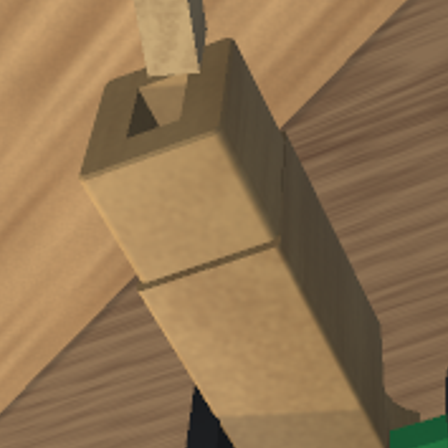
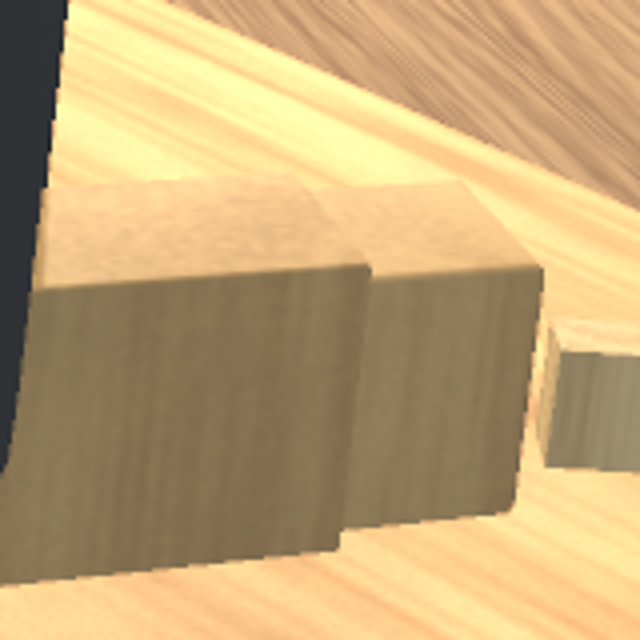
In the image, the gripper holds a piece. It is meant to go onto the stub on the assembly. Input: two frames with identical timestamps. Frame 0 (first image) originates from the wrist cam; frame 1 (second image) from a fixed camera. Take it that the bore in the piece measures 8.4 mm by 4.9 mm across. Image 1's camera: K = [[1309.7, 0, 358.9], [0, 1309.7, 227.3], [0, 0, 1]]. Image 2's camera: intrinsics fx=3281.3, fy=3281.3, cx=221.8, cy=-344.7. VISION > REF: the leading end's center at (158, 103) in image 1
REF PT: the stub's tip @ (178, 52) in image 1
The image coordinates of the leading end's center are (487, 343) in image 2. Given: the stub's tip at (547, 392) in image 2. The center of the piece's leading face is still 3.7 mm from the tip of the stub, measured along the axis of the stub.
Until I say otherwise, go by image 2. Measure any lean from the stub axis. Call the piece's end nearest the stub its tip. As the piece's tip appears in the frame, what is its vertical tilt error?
Tip tilted up
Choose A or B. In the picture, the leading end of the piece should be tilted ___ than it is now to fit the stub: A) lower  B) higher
A
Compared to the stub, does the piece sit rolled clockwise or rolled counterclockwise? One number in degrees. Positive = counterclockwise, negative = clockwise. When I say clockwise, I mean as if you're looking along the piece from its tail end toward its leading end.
0
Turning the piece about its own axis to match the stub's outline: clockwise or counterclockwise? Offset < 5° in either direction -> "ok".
ok
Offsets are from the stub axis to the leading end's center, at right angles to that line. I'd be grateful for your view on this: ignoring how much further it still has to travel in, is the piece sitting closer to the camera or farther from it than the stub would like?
farther
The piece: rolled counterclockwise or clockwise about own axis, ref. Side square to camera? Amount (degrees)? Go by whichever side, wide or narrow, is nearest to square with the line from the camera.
Clockwise, 30°
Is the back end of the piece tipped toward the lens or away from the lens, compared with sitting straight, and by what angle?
Toward the lens, 15°
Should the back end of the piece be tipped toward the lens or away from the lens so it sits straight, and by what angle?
Away from the lens, 15°
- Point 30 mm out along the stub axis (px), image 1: (226, 328)
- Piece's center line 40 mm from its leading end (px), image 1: (335, 424)
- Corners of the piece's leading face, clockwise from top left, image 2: (460, 174), (548, 268), (515, 519), (430, 413)
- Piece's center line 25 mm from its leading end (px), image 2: (96, 376)
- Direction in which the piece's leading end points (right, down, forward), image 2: [0.94, 0.00, 0.35]
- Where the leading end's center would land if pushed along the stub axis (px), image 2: (546, 347)
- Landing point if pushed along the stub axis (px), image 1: (151, 65)
